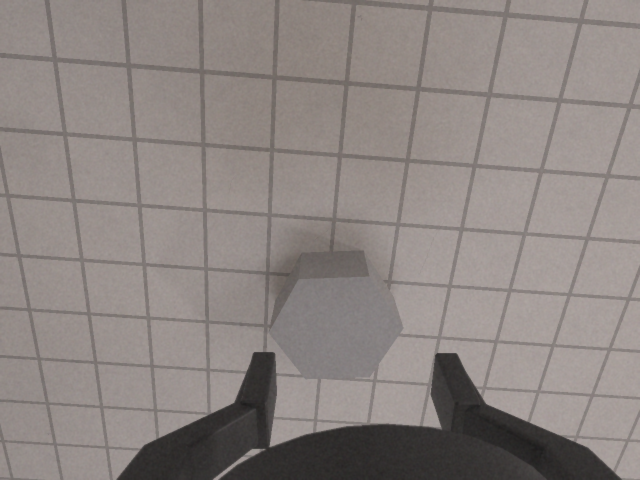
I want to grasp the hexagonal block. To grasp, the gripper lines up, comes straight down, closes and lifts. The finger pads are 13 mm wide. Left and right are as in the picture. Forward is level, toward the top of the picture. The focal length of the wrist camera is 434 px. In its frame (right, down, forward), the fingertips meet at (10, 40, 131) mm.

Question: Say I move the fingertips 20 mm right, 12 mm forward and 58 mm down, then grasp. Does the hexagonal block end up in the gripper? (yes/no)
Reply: no

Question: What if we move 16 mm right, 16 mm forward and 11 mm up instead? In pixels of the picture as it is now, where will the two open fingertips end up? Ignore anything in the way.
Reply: (331, 348) and (509, 349)

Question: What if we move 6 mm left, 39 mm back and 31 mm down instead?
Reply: (274, 403) and (391, 404)

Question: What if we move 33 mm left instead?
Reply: (165, 373) and (321, 374)

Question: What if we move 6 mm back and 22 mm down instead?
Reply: (283, 348) and (416, 349)
